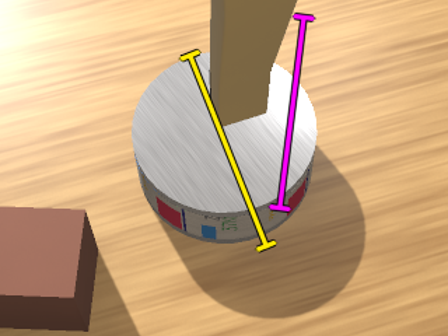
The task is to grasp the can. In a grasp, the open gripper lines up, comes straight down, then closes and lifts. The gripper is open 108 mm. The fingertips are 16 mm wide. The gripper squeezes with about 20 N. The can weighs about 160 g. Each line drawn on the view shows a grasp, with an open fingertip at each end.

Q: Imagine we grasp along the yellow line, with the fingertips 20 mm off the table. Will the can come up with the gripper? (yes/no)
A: yes
